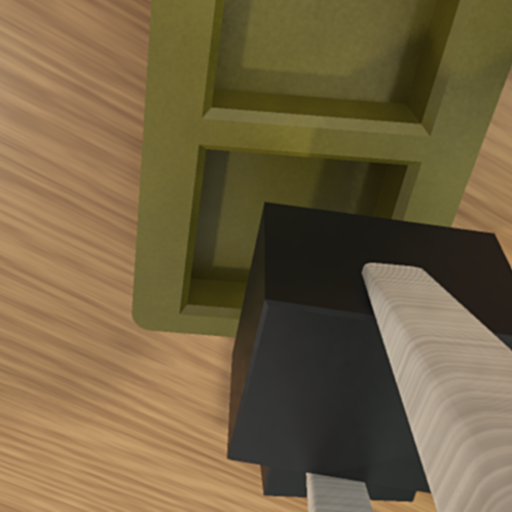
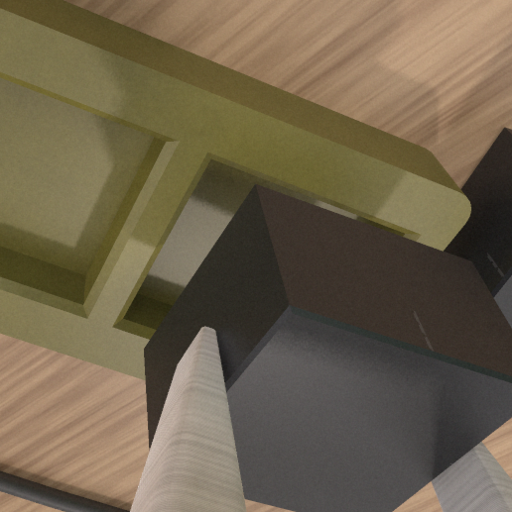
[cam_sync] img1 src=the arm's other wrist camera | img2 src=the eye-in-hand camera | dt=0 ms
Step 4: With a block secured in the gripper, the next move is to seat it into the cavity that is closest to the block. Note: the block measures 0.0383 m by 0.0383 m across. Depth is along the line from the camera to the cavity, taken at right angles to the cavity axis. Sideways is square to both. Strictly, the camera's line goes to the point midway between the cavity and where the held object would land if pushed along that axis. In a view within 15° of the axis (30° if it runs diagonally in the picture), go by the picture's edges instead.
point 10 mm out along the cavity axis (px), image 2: (266, 317)
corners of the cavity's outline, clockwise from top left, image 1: (206, 152), (410, 169), (361, 323), (187, 309)
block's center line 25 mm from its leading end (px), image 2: (335, 433)
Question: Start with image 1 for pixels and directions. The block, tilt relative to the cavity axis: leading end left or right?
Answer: right
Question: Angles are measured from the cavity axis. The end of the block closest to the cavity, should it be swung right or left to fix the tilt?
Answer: It should be swung left.
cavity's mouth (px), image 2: (258, 283)
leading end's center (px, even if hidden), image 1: (349, 297)
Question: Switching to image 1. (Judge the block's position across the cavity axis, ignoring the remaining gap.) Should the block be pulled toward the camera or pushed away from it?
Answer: pulled
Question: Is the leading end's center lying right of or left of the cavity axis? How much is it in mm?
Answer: right, 8.1 mm
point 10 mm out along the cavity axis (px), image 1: (297, 273)
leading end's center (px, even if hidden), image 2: (297, 305)
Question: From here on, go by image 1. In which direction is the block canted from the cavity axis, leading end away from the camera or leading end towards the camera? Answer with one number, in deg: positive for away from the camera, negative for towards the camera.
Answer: -1
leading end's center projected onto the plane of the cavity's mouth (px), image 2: (279, 248)
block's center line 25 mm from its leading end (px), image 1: (366, 406)
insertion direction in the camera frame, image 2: [0.05, -0.53, 0.85]
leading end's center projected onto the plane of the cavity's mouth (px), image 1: (332, 246)
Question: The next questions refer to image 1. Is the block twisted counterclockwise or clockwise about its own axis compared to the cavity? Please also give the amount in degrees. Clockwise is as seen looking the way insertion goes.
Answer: clockwise, 1°
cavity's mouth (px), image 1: (290, 244)
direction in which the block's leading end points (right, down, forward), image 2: [0.02, -0.62, 0.79]
